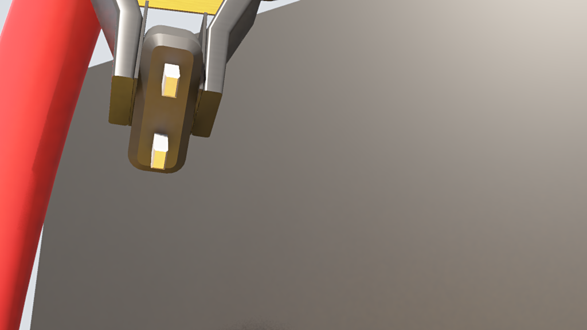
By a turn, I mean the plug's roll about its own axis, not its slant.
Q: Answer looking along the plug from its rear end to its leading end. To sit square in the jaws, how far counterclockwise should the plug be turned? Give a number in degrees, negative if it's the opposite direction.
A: 0
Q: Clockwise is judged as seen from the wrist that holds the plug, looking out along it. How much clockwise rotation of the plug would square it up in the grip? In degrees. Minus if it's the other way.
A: 0
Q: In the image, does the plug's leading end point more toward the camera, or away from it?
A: toward
